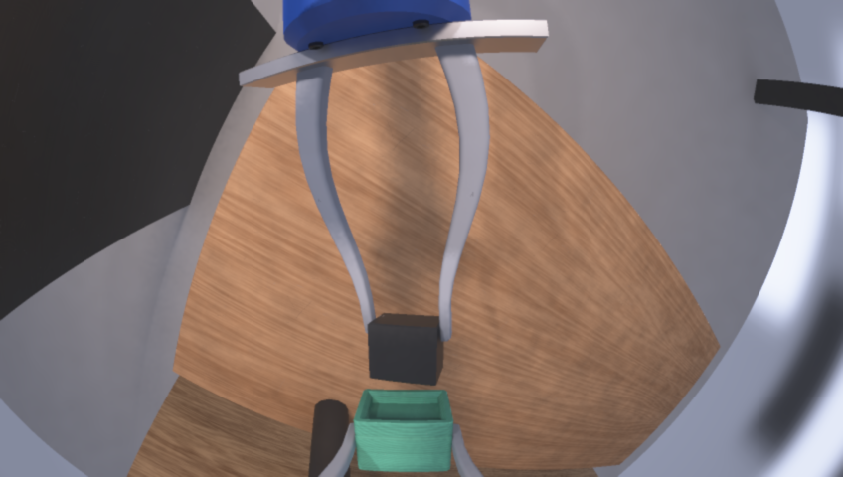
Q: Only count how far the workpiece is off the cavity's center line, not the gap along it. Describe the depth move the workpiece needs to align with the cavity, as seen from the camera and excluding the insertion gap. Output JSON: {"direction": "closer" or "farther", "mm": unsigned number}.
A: {"direction": "closer", "mm": 10}
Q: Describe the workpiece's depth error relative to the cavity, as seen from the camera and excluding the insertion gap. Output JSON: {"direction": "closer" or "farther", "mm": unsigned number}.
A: {"direction": "farther", "mm": 10}
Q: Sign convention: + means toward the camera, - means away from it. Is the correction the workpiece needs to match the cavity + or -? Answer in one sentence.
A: The correction is +.
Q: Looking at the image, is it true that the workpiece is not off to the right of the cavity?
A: No
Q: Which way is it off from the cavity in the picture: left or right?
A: Right
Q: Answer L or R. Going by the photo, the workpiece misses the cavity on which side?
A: R
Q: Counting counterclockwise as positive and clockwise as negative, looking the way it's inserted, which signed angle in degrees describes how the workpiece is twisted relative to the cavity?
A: -13°
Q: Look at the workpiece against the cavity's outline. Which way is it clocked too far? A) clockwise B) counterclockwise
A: A
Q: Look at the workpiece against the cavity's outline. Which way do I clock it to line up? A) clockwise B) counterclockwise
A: B
